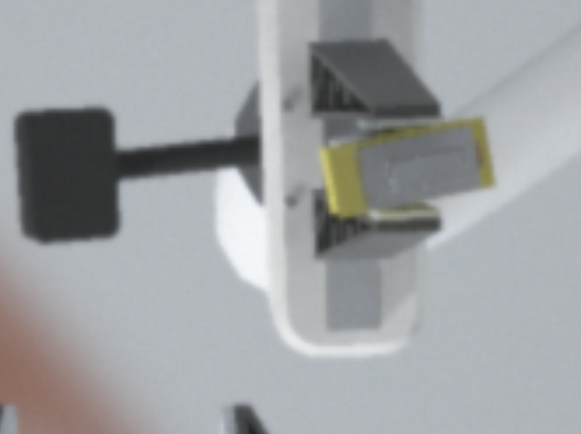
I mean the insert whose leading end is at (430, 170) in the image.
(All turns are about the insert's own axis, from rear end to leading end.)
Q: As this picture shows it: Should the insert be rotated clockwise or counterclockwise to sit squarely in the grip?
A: clockwise
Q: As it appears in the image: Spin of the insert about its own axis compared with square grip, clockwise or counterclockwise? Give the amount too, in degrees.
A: 9.3 degrees counterclockwise
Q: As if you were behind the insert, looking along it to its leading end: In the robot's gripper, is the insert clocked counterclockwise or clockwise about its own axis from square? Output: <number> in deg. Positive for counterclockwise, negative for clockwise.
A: -9.3
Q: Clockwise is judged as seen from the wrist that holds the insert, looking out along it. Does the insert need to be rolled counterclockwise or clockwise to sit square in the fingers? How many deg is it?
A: 9.3 degrees counterclockwise
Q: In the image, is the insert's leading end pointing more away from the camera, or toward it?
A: toward
